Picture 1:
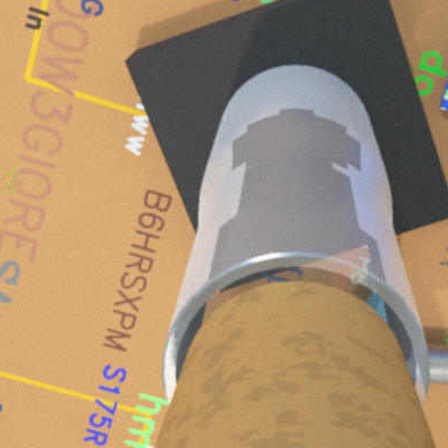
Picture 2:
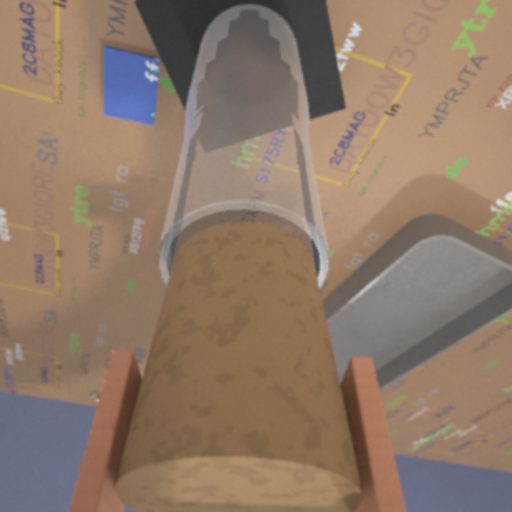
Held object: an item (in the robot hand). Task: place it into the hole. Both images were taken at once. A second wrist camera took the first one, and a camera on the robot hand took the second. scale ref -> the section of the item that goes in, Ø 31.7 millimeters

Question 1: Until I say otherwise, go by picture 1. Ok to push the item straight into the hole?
Yes. It's lined up and straight, so guide it straight in.

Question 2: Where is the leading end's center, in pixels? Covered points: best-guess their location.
(295, 383)

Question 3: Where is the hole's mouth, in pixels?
(295, 377)

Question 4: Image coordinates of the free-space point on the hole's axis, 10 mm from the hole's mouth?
(296, 420)

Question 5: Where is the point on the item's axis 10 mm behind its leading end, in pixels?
(295, 426)

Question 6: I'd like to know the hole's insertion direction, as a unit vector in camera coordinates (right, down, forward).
[0.00, -0.31, 0.95]

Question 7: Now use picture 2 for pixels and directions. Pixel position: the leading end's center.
(243, 275)

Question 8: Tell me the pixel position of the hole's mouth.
(243, 269)

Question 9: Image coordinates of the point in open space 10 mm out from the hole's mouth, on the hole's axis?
(242, 307)

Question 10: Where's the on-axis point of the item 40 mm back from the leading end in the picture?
(238, 484)

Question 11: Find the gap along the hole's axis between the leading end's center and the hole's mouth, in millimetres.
1.6 mm

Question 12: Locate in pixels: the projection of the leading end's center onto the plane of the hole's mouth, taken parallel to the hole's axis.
(243, 270)

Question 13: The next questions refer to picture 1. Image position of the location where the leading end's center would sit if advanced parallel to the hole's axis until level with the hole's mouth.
(295, 376)
